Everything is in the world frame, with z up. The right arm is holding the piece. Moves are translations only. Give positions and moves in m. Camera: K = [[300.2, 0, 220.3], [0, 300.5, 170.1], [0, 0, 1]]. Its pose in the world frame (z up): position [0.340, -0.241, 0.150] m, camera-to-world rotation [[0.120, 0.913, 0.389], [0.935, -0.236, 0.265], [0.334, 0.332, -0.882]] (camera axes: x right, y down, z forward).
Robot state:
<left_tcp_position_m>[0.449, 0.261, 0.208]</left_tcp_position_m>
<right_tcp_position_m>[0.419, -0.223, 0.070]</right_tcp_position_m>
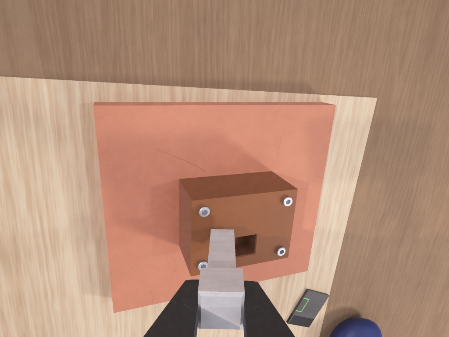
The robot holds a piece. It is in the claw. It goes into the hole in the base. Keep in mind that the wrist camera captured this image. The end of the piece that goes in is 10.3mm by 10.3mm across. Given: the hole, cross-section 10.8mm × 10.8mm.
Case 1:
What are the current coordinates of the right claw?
[0.419, -0.223, 0.070]
